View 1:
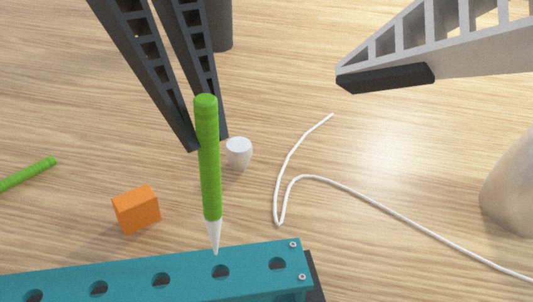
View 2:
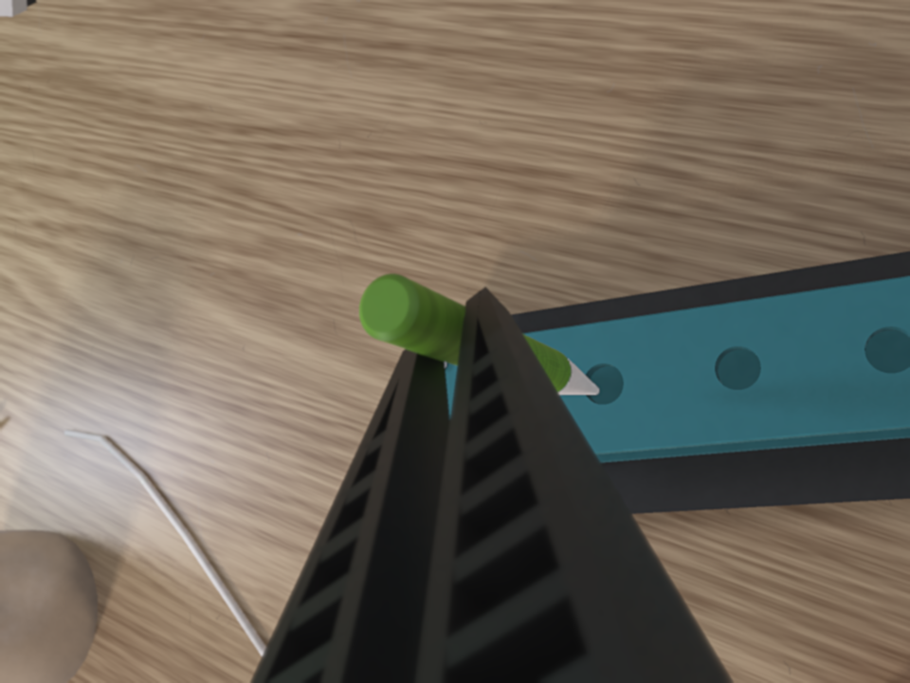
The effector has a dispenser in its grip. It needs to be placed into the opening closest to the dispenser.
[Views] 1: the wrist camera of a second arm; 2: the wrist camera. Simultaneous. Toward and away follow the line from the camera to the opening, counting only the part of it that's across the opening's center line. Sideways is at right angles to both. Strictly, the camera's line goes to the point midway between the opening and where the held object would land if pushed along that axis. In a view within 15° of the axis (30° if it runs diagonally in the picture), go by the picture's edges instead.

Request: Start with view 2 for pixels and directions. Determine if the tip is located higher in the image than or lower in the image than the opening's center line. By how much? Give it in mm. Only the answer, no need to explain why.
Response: 2.2 mm lower
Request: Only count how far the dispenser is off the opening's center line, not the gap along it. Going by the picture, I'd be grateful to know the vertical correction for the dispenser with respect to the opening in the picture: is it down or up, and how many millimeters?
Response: Up, 2.2 mm
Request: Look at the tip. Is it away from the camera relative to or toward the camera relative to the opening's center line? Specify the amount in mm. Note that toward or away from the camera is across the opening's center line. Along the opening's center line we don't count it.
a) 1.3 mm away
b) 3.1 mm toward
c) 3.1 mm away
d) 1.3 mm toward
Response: b
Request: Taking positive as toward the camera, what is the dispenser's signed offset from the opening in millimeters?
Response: +3.1 mm
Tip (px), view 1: (215, 253)
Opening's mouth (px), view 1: (220, 272)
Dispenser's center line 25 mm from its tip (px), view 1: (213, 224)
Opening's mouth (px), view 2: (603, 383)
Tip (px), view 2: (595, 390)
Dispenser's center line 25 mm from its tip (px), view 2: (562, 377)
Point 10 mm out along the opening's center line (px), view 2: (591, 378)
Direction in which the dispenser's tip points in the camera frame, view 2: [0.43, 0.16, 0.89]
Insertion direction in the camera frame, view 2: [0.43, 0.16, 0.89]
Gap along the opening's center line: 13.4 mm
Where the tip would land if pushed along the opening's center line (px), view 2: (610, 396)
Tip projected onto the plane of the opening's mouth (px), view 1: (216, 267)
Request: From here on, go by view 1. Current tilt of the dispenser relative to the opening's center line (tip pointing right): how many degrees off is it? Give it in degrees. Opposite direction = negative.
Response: 0
